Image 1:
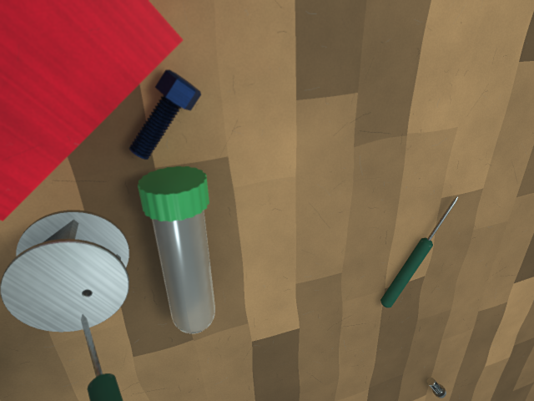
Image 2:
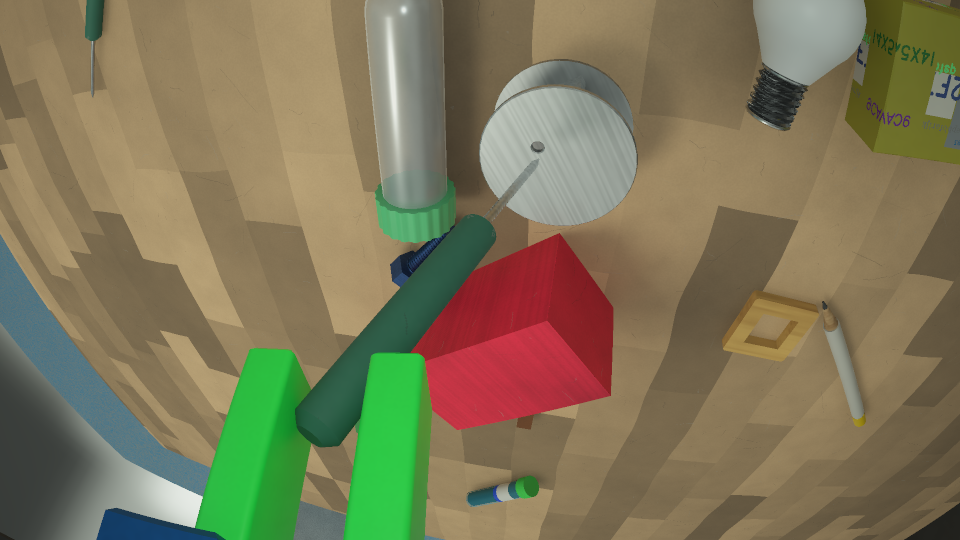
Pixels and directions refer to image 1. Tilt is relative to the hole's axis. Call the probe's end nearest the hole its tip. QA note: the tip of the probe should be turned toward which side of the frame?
Right
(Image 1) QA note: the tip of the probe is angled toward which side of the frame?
Left
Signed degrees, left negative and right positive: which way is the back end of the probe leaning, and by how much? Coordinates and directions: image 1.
+14°
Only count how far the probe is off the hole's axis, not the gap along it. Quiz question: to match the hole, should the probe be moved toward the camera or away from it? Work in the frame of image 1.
Toward it
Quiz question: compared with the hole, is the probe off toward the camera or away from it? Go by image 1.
Away from it
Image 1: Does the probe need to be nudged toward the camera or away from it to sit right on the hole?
Toward it
